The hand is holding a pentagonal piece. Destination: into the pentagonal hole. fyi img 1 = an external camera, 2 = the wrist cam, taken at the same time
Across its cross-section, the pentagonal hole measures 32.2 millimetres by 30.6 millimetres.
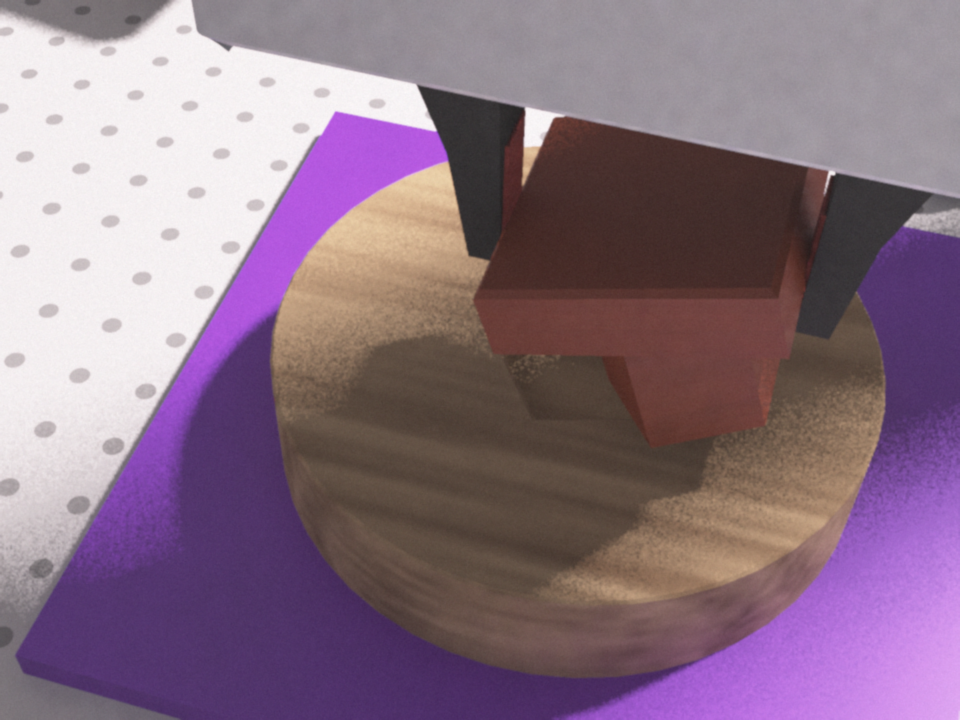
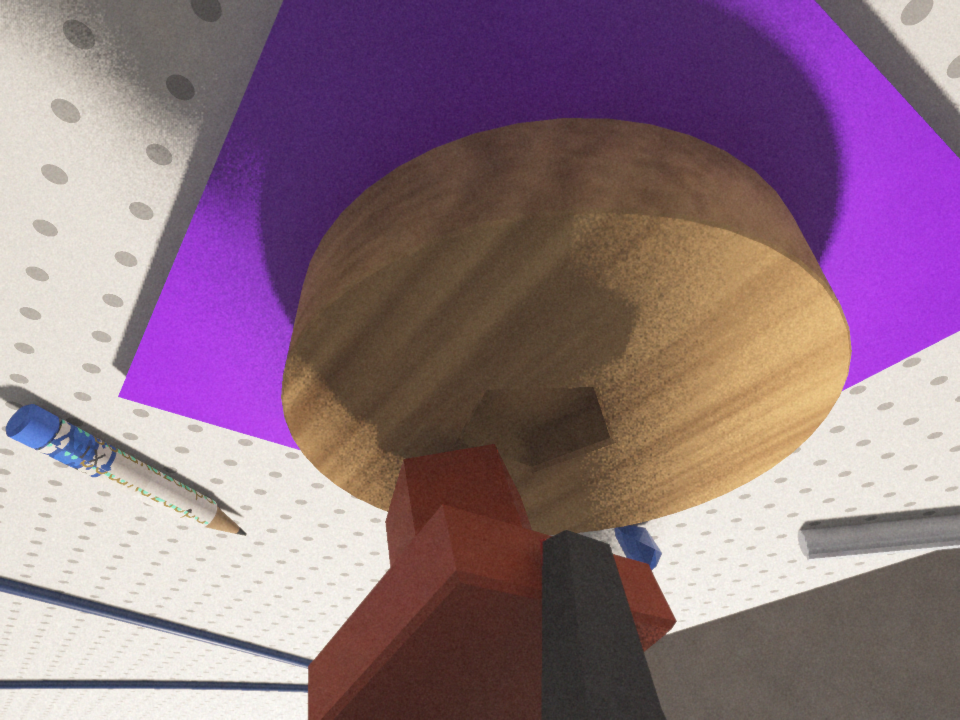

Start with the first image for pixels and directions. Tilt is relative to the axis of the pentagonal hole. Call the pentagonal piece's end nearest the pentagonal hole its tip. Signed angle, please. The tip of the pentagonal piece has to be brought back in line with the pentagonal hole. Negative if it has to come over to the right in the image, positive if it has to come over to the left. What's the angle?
18°

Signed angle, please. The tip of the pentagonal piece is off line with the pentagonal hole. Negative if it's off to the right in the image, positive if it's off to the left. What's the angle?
-18°

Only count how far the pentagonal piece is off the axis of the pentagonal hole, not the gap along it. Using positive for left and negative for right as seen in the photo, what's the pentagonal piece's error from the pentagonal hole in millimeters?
-19.7 mm

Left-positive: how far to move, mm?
19.7 mm

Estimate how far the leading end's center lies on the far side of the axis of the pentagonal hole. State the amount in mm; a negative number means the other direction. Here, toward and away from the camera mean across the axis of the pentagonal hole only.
-8.9

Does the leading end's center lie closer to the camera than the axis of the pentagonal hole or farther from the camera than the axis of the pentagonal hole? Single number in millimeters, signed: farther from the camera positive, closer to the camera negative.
-8.9

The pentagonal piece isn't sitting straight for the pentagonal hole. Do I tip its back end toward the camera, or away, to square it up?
Toward

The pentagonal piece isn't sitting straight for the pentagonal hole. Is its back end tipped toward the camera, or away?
Away

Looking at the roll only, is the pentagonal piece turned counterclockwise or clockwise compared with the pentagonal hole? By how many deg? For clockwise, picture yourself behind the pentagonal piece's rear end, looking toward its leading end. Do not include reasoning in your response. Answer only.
Clockwise, 1°
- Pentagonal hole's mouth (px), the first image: [588, 355]
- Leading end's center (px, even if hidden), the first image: [699, 387]
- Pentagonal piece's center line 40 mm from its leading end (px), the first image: [653, 200]
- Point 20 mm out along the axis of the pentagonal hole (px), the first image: [597, 275]
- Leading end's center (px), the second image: [451, 489]
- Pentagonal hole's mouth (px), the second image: [536, 430]
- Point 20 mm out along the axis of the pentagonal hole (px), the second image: [545, 523]
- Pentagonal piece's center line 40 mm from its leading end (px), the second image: [494, 674]
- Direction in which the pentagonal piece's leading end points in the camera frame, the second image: [-0.20, -0.58, 0.79]
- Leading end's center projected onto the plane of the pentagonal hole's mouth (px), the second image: [452, 462]
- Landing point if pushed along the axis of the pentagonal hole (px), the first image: [694, 412]

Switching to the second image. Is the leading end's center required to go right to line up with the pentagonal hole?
Yes

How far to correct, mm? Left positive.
-18.1 mm
